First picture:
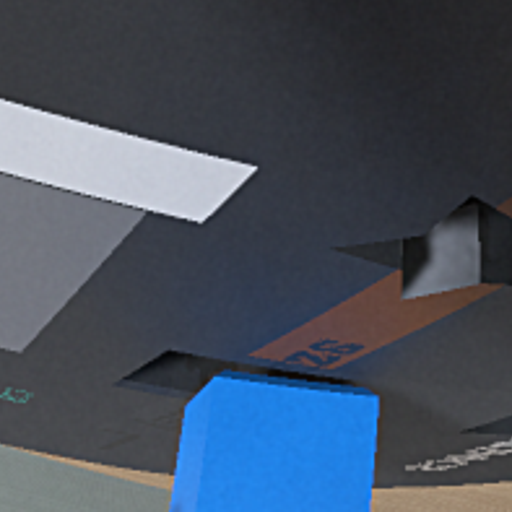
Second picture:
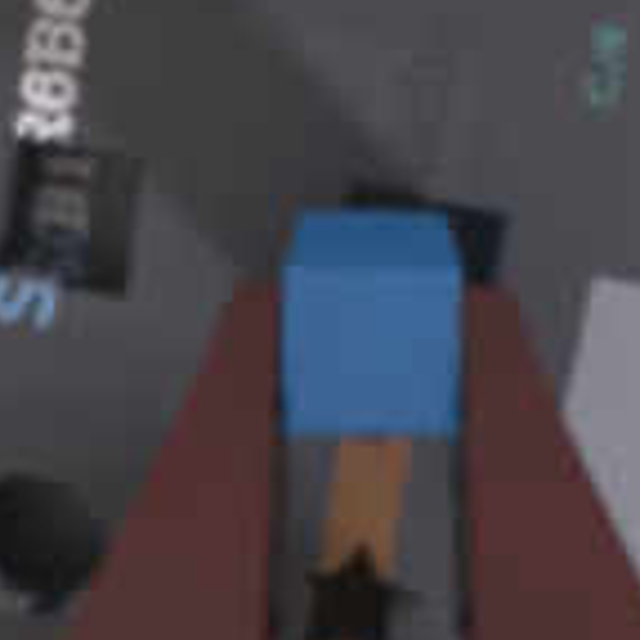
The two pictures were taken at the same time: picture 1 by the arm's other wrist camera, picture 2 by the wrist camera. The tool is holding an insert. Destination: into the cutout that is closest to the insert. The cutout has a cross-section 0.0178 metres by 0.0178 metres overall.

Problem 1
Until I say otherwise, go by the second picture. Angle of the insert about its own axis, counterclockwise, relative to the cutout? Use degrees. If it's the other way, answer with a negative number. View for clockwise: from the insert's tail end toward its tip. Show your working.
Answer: Across its tip, its midline runs from [312, 278] to [431, 279]
Matched to the cutout, that would run from [313, 269] to [430, 289]
So it's rolled about 9° counterclockwise
=> 9
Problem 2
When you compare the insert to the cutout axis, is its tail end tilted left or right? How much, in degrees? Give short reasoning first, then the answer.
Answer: Tip at [372, 279]
30 mm back along its center line: [371, 349]
If it were straight, that would be at [364, 348]
The difference has a component of 6.7 px right
At about 10.96 px/mm, that's 6.7 / 10.96 = 0.6 mm
Its tail end leans asin(0.6 / 30) = 1° that way, so its tip points left
=> 1° right
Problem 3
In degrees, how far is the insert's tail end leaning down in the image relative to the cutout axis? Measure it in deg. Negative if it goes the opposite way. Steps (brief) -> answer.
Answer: Tip at [372, 279]
30 mm back along its center line: [371, 349]
If it were straight, that would be at [364, 348]
The difference has a component of 1.4 px down in the image
At about 10.66 px/mm, that's 1.4 / 10.66 = 0.1 mm
Its tail end leans asin(0.1 / 30) = 0° that way
=> 0
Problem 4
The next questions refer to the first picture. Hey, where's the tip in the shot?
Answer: [277, 394]
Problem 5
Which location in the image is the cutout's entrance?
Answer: [230, 386]
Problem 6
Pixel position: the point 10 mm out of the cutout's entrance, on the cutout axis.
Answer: [219, 482]
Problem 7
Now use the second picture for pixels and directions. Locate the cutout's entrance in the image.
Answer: [413, 276]
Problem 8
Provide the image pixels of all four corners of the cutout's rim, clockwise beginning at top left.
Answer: [350, 185], [504, 213], [475, 363], [324, 337]
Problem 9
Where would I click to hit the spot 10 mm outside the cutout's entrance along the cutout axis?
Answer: [414, 295]
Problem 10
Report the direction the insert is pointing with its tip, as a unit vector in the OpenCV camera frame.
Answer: [-0.02, -0.27, 0.96]
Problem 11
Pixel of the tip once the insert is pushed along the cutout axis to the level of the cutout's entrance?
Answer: [372, 278]
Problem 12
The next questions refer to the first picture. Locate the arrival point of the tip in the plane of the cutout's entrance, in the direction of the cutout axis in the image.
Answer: [278, 391]
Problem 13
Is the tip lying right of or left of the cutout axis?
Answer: right
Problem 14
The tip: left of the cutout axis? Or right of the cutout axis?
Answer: right
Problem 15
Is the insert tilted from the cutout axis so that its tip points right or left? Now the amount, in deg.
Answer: 1° right
